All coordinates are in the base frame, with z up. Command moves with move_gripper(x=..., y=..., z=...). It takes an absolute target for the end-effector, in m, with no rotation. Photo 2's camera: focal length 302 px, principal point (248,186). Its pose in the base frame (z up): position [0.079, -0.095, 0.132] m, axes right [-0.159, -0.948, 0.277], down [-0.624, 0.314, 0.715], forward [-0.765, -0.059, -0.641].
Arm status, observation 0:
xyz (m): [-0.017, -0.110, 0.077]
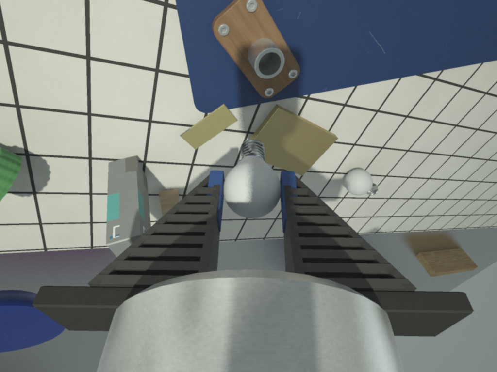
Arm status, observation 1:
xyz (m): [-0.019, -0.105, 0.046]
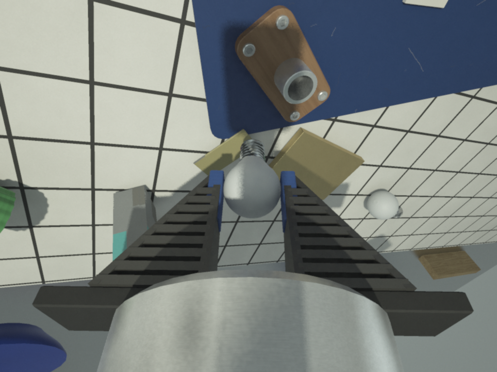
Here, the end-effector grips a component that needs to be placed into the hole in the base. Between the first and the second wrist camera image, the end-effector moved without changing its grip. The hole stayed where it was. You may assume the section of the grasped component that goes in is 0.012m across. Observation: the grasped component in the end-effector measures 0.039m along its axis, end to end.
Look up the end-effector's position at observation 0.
[-0.017, -0.110, 0.077]
